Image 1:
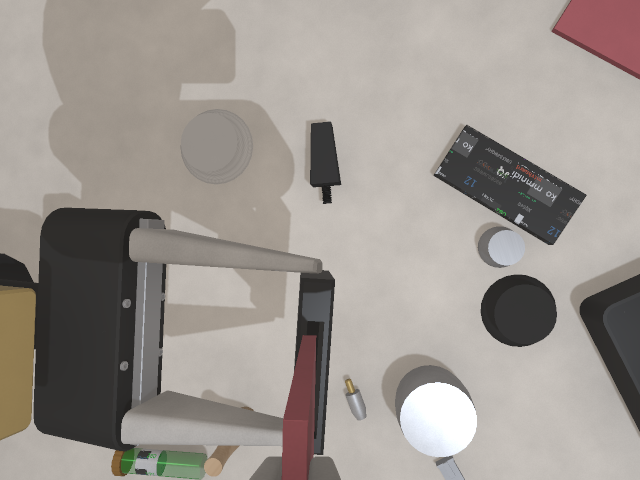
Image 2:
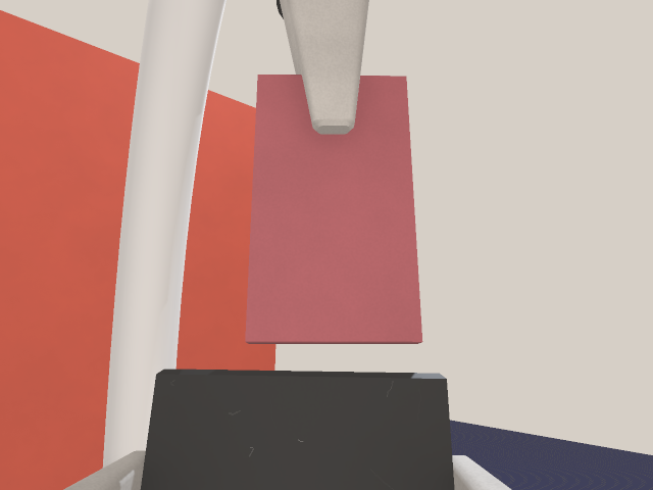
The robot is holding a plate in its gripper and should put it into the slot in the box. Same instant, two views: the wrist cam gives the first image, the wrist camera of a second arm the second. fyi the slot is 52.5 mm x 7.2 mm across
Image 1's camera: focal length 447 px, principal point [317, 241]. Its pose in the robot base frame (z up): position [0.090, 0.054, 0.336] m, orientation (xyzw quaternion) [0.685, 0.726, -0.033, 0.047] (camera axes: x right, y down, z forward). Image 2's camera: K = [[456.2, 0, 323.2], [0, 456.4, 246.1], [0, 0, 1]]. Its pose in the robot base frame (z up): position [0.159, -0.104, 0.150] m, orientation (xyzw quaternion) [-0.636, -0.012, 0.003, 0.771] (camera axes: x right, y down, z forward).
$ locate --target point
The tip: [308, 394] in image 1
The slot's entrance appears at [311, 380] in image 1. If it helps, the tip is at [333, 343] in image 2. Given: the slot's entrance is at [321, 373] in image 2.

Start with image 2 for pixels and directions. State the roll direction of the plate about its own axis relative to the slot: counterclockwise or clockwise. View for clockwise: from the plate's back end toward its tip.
Counterclockwise
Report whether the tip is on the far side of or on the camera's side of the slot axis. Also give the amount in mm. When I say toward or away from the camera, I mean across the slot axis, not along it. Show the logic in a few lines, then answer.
Image 2: tip at [333, 343], slot at [321, 373]
Image 1: tip at [308, 394], slot at [311, 380]
Let g be the gap along the axis, d the offset away from image 2's camera, and s the offset to the right in image 2
s ≈ 3.6 mm
In image 2 it looks 8.5 mm out along the axis: 1.0 g - 0.07 d = 8.5
In image 1 it looks -2.0 mm across the axis (right is positive): 0.99 d - 0.12 s = -2.0
Solving: g = 8.4 mm, d = -1.6 mm
=> Camera's side, 1.6 mm
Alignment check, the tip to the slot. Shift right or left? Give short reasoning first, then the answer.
Tip at [333, 343], slot at [321, 373]
Gap along the axis ≈ 8.4 mm
Pushed straight in, it lands at [333, 372]
Its miss has a component of 12.4 px right
Scale that way ≈ 3.46 px/mm
Offset = 12.4 / 3.46 = 3.6 mm
=> Left
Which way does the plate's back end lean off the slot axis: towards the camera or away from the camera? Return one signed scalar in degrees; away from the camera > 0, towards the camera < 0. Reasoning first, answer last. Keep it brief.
Tip at [333, 343]
50 mm back along its center line: [332, 185]
If it were straight, that would be at [335, 189]
The difference has a component of 3.9 px towards the camera
At about 1.4 px/mm, that's 3.9 / 1.4 = 2.8 mm
Its back end leans asin(2.8 / 50) = 3° that way, so its tip points away from the camera
=> -3
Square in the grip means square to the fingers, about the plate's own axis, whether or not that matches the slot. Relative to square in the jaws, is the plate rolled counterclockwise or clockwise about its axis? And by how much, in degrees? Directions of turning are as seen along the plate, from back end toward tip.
Clockwise, 2°
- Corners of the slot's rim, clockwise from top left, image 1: [307, 321], [323, 322], [316, 438], [300, 437]
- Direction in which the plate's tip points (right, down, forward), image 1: [0.02, 0.00, 1.00]
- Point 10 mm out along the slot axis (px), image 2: [321, 338]
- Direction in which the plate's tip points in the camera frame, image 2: [0.00, 0.96, -0.28]
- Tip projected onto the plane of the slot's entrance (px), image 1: [307, 387]
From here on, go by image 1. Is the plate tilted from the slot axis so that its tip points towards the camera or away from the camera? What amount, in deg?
Away, 1°
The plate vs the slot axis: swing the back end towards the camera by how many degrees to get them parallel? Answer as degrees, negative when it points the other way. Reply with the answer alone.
-1
